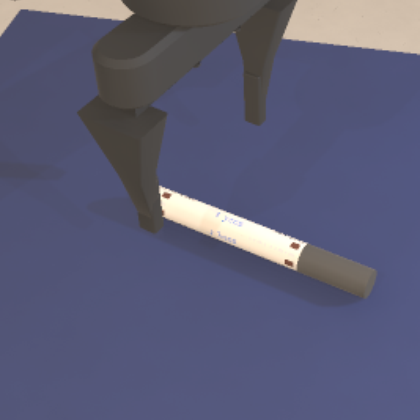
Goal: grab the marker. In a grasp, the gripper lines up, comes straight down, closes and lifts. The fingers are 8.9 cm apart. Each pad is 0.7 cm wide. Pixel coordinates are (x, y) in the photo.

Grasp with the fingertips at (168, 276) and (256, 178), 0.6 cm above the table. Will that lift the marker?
Yes
